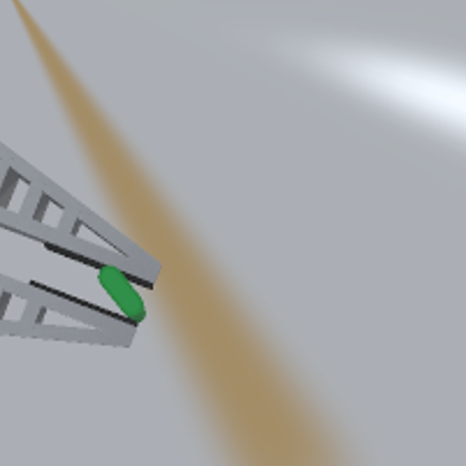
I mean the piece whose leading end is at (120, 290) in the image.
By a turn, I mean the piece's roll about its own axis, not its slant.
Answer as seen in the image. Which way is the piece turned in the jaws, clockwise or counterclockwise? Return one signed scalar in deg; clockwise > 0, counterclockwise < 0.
+30
